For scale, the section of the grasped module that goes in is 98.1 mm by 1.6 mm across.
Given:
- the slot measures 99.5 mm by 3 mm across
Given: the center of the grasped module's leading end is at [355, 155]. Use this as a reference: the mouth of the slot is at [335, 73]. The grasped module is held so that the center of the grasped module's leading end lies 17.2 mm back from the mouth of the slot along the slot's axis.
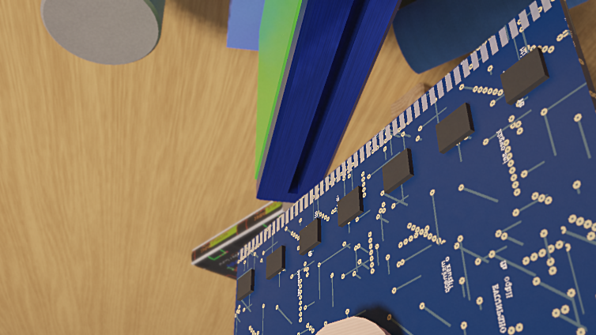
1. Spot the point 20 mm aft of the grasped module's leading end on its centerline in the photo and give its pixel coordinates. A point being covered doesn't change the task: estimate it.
[360, 237]
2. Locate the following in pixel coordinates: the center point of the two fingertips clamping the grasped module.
[362, 333]
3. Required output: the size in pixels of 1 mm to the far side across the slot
3.2
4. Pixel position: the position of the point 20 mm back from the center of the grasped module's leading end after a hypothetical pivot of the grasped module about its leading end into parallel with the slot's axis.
[360, 239]
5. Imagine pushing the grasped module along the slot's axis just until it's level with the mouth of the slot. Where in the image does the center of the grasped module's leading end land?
[351, 91]
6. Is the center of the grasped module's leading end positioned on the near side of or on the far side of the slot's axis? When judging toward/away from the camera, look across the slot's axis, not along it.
Far side
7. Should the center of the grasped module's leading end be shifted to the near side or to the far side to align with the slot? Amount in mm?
Near side, 6.3 mm
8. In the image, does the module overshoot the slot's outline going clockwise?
Yes.
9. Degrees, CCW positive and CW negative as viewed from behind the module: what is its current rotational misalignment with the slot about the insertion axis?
-22.6°
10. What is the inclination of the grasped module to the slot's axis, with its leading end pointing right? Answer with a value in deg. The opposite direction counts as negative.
0.0
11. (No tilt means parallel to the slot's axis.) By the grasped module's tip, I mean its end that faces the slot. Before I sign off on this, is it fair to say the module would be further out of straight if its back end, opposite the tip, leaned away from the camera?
No
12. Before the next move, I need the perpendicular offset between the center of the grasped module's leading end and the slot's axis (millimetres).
7.1 mm
